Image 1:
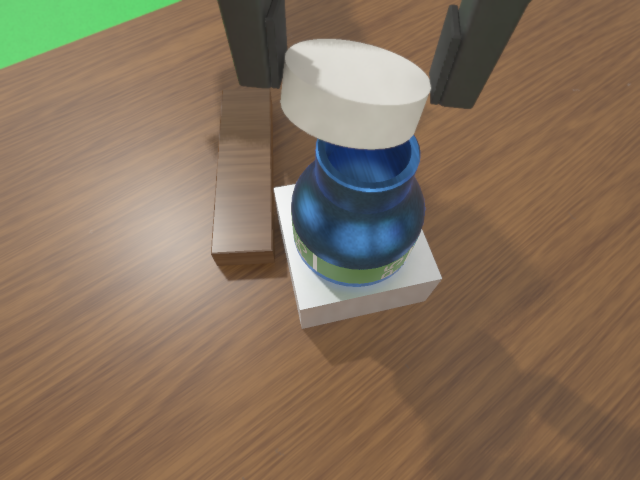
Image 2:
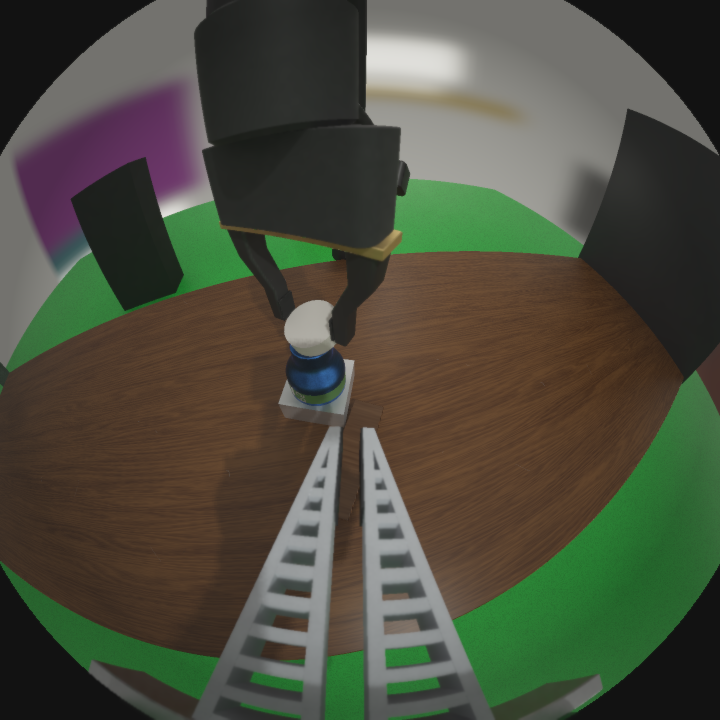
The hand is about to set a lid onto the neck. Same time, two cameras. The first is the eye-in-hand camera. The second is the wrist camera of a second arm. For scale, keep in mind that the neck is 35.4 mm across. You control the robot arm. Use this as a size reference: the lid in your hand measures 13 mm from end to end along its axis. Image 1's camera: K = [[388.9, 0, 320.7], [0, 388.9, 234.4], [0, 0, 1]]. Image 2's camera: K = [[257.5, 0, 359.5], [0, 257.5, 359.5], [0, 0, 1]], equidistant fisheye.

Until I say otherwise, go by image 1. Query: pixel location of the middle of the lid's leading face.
(349, 110)

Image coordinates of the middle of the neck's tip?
(368, 147)

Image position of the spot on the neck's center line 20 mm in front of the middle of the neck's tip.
(376, 100)

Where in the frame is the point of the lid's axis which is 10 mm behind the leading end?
(356, 78)

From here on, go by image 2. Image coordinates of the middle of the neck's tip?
(310, 341)

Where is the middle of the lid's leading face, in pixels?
(316, 332)

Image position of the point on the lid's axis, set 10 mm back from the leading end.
(311, 324)

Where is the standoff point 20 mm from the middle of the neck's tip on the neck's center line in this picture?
(307, 323)

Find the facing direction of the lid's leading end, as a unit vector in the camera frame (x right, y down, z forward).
[0.21, 0.44, 0.87]

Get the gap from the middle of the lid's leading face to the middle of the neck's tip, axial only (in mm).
15.0 mm

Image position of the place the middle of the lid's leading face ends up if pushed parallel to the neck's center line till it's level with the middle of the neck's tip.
(318, 345)

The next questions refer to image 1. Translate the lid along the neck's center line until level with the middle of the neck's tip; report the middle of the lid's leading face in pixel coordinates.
(345, 144)

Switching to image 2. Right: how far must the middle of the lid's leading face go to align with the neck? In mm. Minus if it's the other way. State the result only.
-5.7

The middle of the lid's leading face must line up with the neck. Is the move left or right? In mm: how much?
left, 5.7 mm

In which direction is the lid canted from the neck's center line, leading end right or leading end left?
right

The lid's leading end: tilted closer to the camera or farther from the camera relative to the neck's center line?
farther

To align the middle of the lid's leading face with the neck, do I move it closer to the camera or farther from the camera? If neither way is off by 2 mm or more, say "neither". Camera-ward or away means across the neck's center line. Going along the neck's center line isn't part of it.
farther

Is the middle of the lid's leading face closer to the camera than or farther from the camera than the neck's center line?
closer
